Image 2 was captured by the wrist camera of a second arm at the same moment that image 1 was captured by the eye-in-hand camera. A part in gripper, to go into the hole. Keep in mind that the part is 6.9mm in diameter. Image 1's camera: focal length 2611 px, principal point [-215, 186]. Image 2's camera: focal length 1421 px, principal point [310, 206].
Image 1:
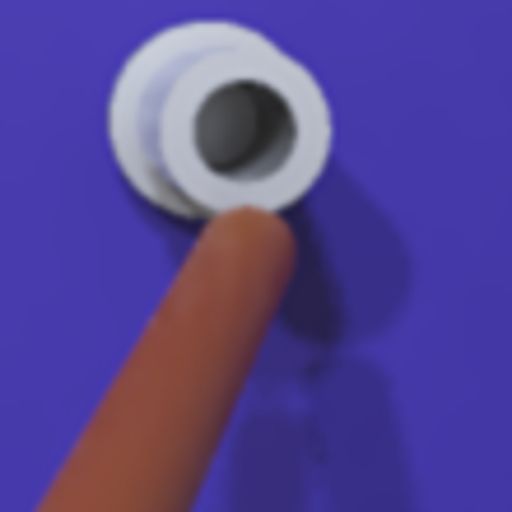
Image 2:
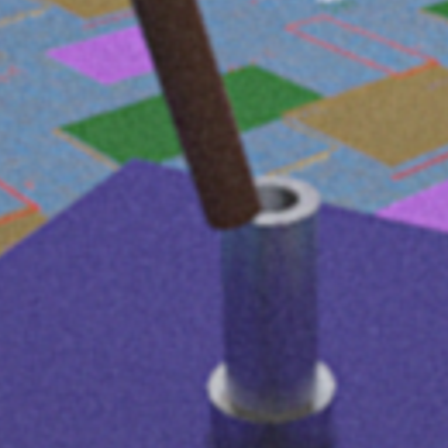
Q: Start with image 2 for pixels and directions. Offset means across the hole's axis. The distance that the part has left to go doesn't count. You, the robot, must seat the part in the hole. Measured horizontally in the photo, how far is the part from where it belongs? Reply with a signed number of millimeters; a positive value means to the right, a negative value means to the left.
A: -4 mm
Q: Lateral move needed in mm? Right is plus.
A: 4 mm
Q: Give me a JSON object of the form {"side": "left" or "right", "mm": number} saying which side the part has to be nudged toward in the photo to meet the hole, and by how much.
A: {"side": "right", "mm": 4}
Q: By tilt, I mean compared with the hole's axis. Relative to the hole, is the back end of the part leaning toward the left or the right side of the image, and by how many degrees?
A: Toward the left side, 15 degrees
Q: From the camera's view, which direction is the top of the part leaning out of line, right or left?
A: Left
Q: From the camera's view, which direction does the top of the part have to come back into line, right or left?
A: Right
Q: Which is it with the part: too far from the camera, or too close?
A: Too close to the camera, 8 mm.
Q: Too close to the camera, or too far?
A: Too close.
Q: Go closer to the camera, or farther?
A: Farther.
